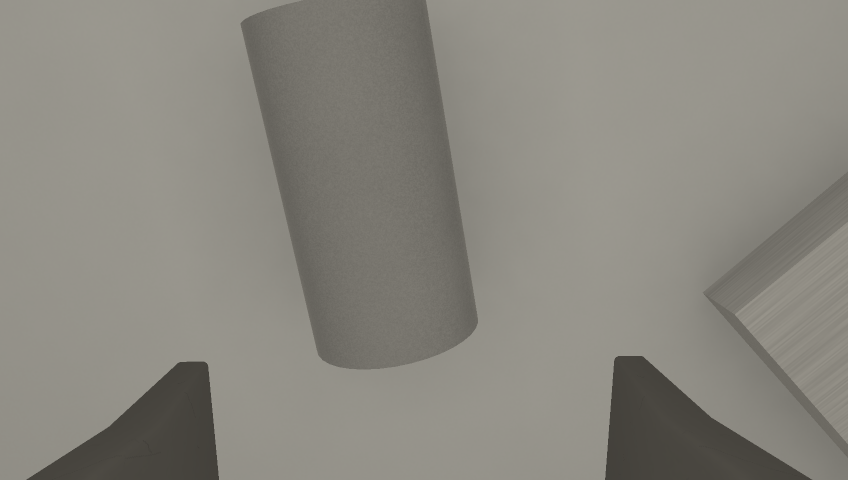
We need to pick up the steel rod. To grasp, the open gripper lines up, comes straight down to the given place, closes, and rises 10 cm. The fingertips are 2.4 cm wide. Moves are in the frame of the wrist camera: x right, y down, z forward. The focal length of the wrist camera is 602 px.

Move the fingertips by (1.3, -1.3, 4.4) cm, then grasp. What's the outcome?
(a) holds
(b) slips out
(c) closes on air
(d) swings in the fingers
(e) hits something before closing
e

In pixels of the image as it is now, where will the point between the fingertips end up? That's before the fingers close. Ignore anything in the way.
(470, 312)

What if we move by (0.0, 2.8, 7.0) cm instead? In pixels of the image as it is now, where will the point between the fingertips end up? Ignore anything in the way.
(417, 448)

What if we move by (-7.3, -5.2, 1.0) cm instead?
(4, 116)

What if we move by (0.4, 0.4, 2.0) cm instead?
(434, 415)

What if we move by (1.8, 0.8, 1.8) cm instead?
(508, 437)

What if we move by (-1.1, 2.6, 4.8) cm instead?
(371, 474)

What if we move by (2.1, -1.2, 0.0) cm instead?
(544, 351)
